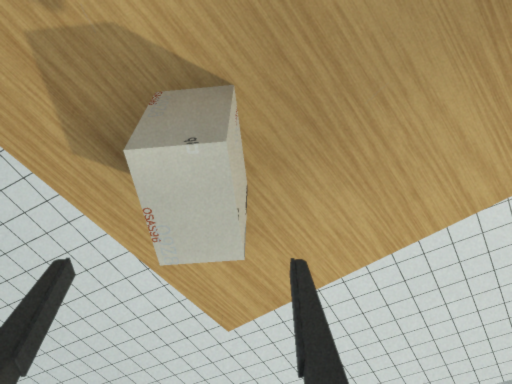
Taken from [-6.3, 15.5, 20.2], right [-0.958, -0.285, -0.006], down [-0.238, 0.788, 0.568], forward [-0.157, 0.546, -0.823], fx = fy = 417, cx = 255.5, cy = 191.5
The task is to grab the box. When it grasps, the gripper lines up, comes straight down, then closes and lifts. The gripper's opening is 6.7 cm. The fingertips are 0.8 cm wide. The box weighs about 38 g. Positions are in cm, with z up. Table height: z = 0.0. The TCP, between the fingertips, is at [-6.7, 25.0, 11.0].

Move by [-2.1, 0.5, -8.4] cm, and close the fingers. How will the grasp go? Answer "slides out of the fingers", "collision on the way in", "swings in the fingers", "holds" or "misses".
collision on the way in
